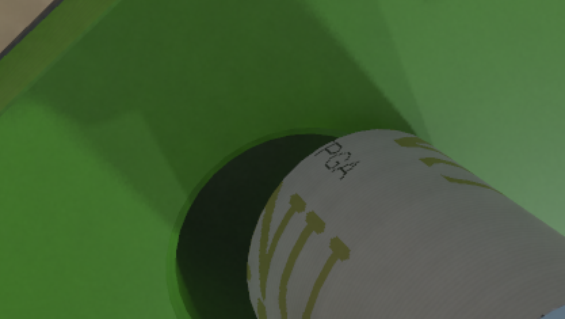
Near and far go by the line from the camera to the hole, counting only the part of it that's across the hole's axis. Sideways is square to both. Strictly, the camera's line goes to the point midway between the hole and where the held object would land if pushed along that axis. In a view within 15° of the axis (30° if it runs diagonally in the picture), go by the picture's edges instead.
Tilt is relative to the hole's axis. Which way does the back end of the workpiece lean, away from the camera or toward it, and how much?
Away from the camera, 6 degrees.
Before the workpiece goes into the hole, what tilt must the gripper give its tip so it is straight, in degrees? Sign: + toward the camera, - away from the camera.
-6°
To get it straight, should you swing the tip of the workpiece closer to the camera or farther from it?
farther
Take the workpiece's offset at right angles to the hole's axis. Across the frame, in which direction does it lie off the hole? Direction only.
right
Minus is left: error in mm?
6.3 mm
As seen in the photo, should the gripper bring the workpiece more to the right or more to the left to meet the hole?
It should bring it more to the left.
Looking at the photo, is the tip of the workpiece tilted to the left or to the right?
To the left.
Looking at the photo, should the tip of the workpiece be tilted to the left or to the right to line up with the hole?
To the right.
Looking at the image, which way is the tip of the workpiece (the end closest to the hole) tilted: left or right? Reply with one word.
left
